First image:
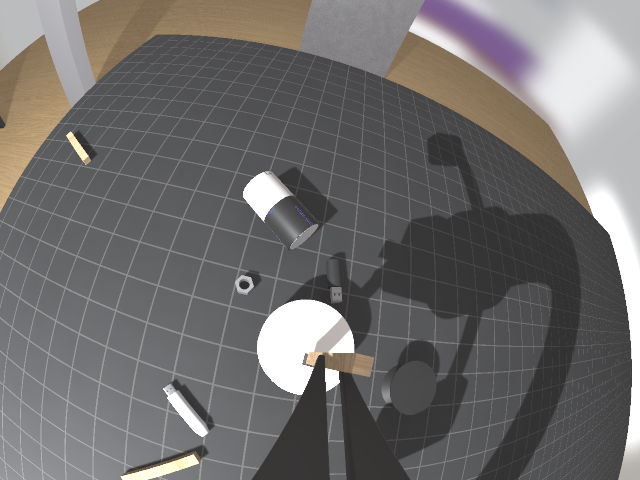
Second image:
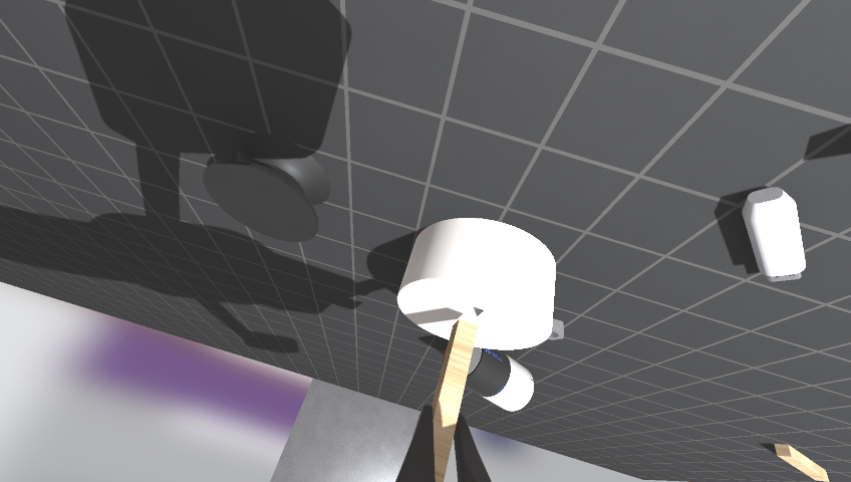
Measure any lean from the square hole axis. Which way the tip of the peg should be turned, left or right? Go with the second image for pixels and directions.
It should be turned to the left.
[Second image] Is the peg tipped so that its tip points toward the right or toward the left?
Its tip points toward the right.
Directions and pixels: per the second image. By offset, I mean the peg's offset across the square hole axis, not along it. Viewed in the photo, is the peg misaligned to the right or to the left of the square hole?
Left
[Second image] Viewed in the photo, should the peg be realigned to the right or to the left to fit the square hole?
Right
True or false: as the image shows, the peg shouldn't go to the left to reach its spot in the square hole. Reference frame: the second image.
True
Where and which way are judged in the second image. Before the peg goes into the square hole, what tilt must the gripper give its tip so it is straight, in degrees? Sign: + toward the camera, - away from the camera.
+2°
